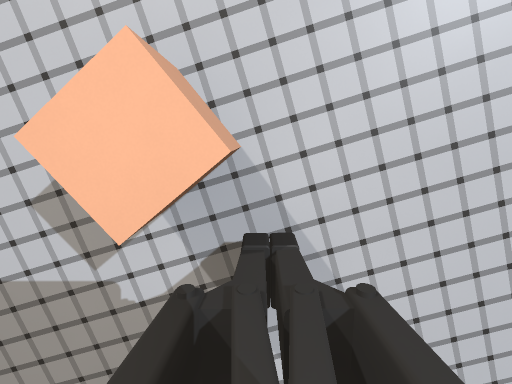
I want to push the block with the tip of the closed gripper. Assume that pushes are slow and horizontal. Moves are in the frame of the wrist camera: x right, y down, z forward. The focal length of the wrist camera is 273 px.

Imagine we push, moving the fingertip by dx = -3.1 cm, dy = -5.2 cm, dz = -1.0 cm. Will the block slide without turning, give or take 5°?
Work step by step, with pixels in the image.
The push goes from (269, 261) to (190, 132).
In the image, it goes mostly up.
The center of mass is at (152, 142). Projected to the push's height, it's at (161, 142).
The push's line passes right of the center of mass.
Pushing up, right of the center of mass, turns it counterclockwise.
Answer: No

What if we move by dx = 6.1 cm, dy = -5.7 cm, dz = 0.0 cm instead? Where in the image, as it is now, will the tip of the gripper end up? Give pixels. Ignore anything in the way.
(414, 124)

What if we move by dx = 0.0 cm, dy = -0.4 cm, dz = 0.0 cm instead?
(268, 252)

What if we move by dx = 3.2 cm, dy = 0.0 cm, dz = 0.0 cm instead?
(345, 261)
